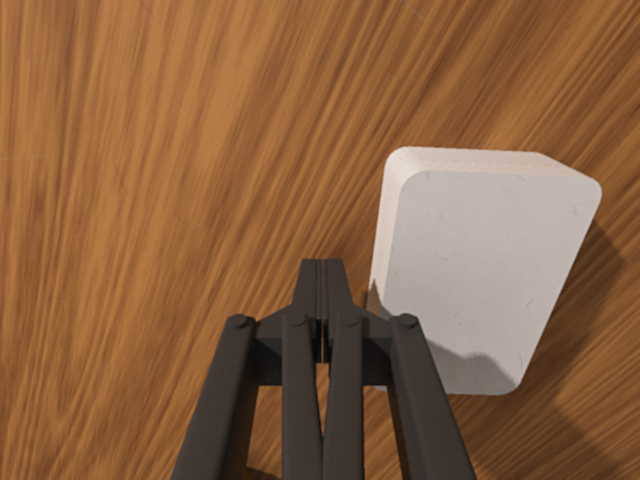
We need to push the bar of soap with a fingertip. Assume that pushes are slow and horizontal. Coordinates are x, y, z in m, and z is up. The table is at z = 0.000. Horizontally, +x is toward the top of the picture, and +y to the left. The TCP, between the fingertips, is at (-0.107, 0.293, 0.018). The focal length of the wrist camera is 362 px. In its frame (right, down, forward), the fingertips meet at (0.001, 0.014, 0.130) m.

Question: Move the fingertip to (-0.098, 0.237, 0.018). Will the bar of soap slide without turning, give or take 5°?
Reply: No.

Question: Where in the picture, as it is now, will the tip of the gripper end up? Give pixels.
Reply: (485, 257)

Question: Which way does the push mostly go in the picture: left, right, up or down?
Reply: right

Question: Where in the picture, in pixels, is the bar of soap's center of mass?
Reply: (455, 280)

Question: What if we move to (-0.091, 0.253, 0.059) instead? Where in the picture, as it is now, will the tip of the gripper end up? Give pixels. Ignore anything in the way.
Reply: (491, 324)
